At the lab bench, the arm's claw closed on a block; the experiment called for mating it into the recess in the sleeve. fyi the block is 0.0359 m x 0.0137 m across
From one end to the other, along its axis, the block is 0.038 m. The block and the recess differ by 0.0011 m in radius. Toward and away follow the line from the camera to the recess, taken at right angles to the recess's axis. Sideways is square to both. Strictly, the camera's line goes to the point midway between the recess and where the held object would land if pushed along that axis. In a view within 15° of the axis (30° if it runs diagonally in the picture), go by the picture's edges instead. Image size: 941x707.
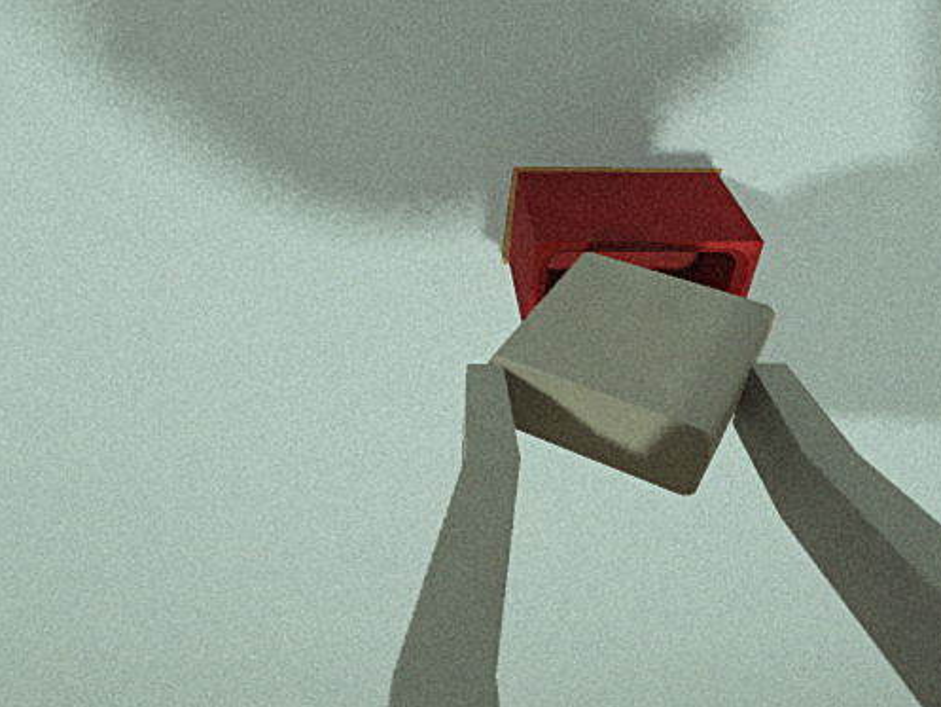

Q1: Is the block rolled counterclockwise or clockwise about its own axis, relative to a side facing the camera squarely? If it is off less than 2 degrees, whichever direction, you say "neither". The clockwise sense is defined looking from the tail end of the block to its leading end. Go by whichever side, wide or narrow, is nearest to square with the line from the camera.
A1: Counterclockwise

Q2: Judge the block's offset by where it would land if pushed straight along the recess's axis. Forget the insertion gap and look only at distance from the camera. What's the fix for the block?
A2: Move it away from the camera.

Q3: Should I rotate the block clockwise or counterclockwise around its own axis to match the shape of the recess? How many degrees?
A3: 0 degrees
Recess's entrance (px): [639, 291]
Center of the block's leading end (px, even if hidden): [668, 307]
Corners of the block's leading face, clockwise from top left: [584, 251], [775, 308], [755, 366], [574, 307]
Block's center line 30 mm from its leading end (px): [606, 398]
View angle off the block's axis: 34 degrees
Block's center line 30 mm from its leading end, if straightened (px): [717, 415]
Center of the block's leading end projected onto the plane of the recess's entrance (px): [645, 258]
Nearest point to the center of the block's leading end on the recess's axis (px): [660, 341]
